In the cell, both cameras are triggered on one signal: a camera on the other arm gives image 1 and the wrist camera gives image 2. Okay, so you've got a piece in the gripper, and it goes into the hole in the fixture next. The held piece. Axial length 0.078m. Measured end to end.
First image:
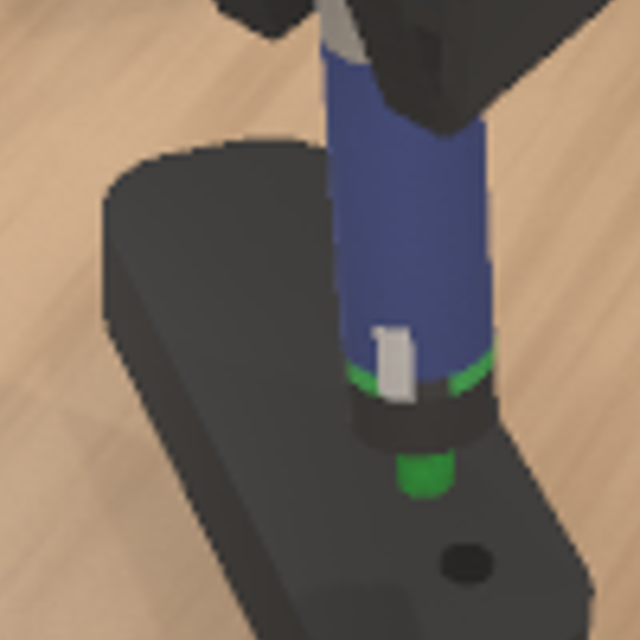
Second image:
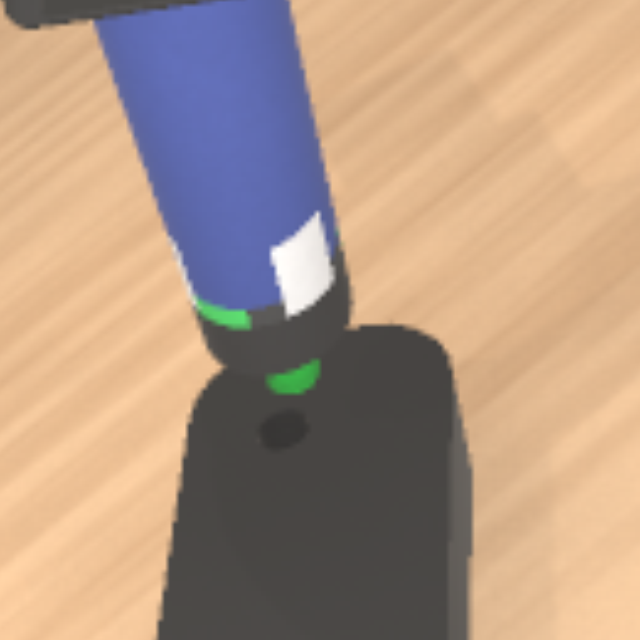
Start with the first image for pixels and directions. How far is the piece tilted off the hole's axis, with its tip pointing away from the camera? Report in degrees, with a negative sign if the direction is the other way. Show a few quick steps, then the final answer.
If it were straight, the piece would be seen about 48° from end-on
It's seen about 53° from end-on
Its rear end leans 53 - 48 = 5° away from the camera, so its tip points toward the camera
Answer: -5

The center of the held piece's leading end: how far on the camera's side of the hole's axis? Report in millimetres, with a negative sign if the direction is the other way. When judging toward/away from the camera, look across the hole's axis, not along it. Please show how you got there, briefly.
The first image: tip at (426, 480), hole at (467, 564)
The second image: tip at (293, 373), hole at (283, 429)
Let g be the gap along the axis, d the offset away from the first image's camera, and s the offset to the right in the first image
s ≈ -3.4 mm
In the first image it looks 5.8 mm out along the axis: 0.72 g + 0.69 d + 0.01 s = 5.8
In the second image it looks 3.6 mm out along the axis: 0.76 g - 0.5 d + 0.43 s = 3.6
Solving: g = 7.2 mm, d = 0.9 mm
Answer: -0.9

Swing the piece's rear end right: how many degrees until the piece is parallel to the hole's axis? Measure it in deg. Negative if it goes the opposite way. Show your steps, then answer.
Tip at (426, 480)
20 mm back along its center line: (413, 252)
If it were straight, that would be at (440, 269)
The difference has a component of 28.7 px left
At about 14.22 px/mm, that's 28.7 / 14.22 = 2.0 mm
Its rear end leans asin(2.0 / 20) = 6° that way, so its tip points right
Answer: 6
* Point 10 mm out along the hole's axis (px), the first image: (474, 463)
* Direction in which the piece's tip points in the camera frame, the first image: [0.01, 0.86, 0.50]
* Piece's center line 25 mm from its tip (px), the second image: (214, 94)
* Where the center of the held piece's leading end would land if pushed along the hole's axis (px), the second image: (315, 443)
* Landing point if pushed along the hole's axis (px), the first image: (421, 553)
